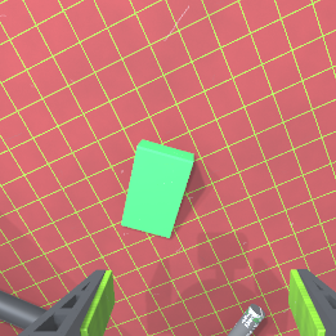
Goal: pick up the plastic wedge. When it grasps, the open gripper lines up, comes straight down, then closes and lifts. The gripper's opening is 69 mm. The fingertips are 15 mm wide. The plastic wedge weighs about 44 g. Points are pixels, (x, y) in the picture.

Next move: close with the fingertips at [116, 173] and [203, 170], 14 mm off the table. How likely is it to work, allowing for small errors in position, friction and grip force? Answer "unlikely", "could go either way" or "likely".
likely
